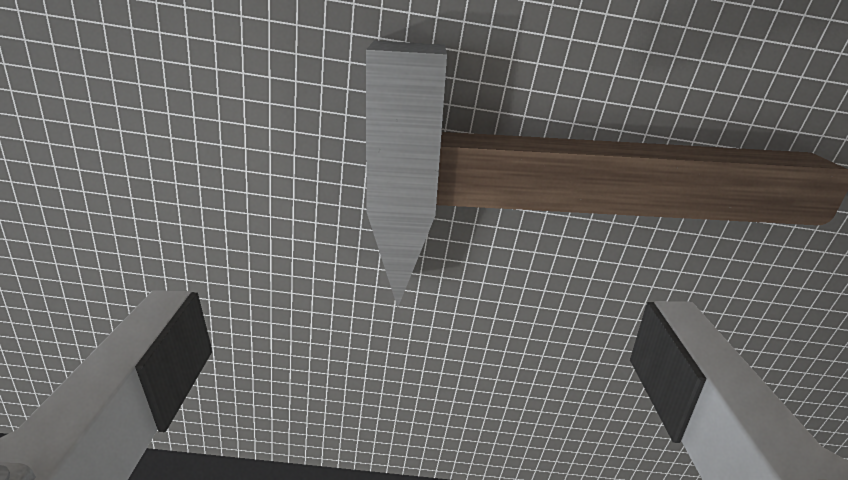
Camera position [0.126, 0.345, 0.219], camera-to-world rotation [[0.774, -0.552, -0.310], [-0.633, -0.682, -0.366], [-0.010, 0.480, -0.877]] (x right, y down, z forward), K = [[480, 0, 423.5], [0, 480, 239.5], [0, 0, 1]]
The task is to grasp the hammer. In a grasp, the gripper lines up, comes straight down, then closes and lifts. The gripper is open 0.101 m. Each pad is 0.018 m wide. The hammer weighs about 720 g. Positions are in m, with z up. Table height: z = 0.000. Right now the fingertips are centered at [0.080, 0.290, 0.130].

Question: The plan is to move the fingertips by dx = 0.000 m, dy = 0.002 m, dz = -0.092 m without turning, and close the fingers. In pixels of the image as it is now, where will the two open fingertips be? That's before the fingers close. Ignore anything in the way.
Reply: [295, 174] and [546, 180]

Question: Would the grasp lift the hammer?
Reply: No

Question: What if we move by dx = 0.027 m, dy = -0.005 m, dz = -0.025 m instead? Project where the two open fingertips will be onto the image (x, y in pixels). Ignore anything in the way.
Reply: [323, 223] and [703, 231]

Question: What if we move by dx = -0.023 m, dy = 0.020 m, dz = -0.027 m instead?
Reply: [139, 258] and [495, 266]
